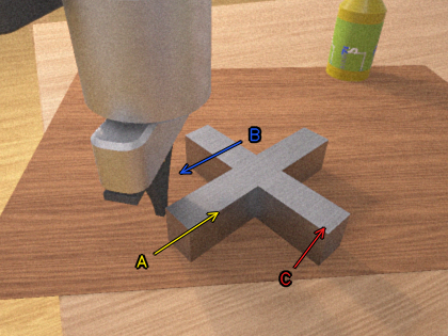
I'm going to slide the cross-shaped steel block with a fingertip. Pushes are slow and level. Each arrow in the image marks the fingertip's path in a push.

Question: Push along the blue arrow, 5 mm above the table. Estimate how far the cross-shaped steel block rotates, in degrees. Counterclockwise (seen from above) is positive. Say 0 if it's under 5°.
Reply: 30

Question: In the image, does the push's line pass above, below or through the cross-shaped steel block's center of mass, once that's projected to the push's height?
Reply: Above it

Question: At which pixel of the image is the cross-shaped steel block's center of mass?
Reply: (255, 185)

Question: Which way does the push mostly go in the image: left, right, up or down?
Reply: left

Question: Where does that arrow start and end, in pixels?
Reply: From (240, 141) to (181, 172)
